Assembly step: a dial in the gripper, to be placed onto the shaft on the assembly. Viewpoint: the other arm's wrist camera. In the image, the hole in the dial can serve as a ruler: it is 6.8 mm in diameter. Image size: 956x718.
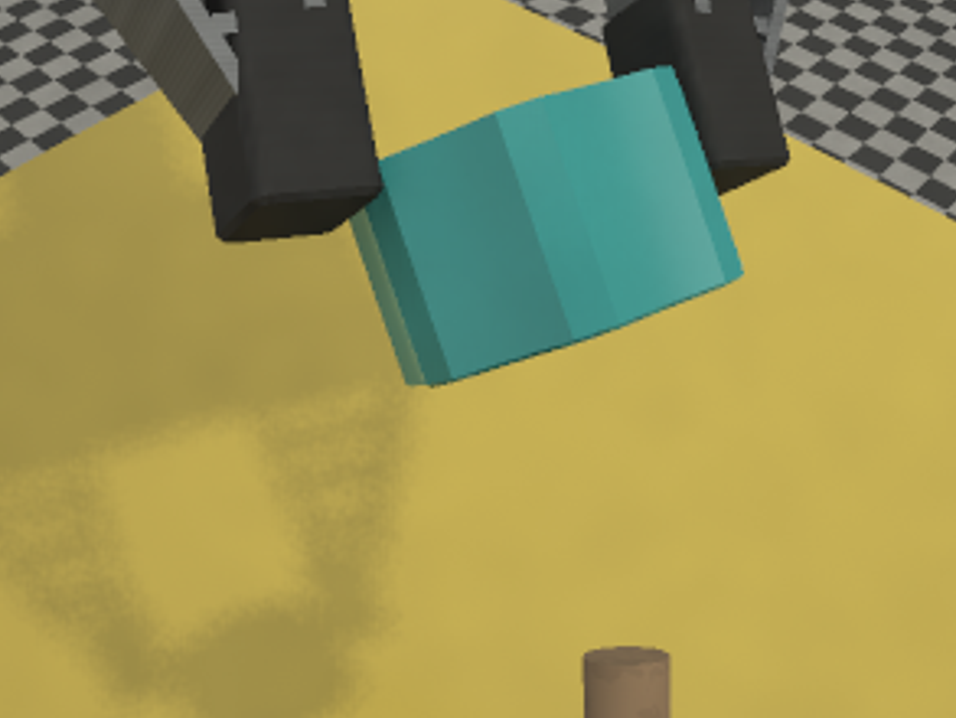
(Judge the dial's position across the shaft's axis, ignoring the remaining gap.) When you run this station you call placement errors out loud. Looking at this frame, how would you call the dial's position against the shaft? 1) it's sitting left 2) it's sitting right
1
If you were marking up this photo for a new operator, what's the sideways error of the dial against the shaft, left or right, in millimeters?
Left, 3 mm
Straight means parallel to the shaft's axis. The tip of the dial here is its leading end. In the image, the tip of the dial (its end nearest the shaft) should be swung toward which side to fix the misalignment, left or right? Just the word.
left
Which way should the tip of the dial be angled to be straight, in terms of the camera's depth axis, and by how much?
Toward the camera, 7°
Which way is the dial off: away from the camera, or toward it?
away
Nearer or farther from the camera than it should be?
farther
